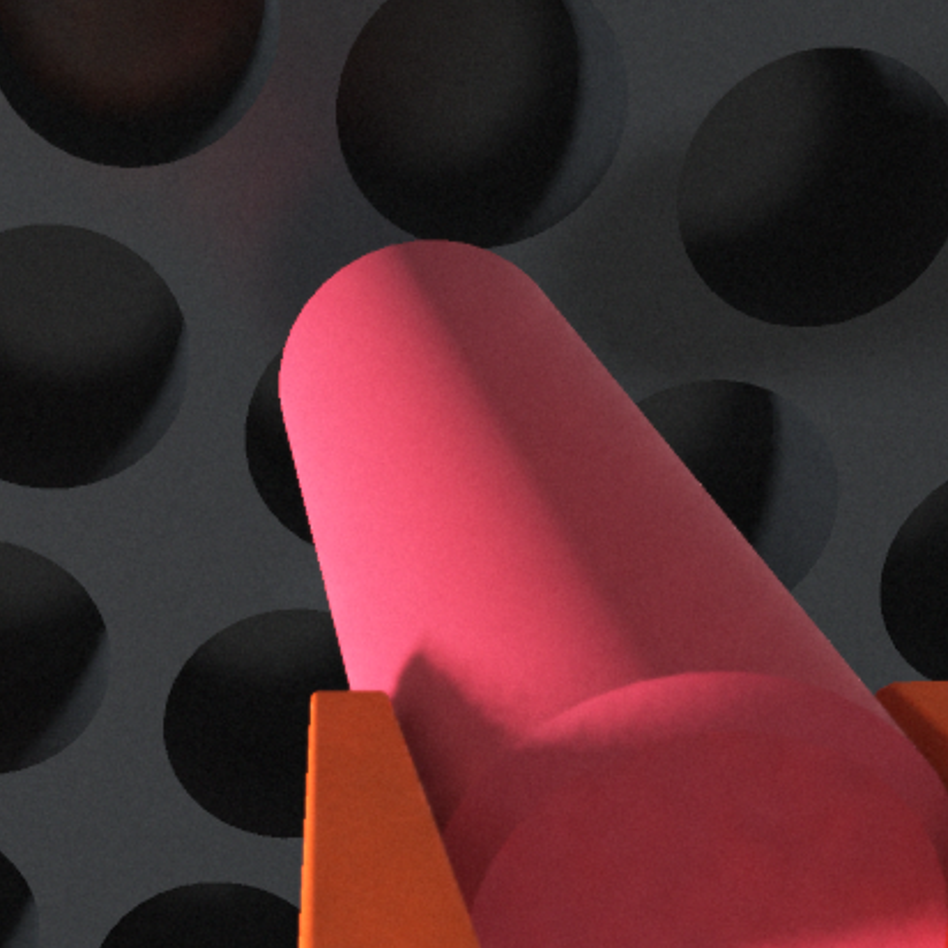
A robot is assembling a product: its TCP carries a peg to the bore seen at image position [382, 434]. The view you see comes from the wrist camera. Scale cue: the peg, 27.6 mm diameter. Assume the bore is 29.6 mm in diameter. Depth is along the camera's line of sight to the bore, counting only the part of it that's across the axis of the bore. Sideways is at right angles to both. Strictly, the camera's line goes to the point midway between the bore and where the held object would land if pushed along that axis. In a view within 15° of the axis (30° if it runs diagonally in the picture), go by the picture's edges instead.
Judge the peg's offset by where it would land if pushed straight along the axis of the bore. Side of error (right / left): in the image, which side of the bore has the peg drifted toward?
Right
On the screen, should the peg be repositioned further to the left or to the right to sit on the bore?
It should be repositioned further to the left.
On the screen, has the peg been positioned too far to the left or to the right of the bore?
It has been positioned too far to the right.
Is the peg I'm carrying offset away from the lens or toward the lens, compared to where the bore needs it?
It's offset toward the lens.
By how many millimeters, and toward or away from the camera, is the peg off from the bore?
11 mm toward the camera.
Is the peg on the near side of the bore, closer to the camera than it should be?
Yes
